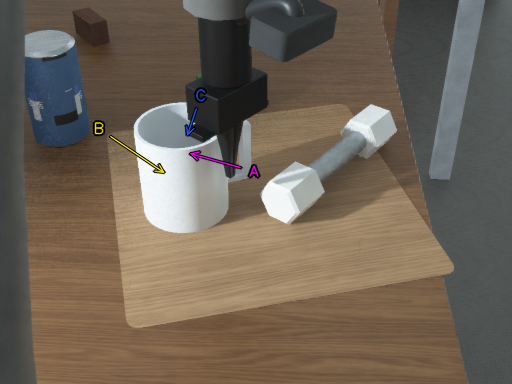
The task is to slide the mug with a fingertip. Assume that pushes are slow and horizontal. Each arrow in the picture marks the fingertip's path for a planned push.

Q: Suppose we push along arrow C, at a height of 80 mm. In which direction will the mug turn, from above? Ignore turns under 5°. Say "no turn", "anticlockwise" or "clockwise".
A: no turn
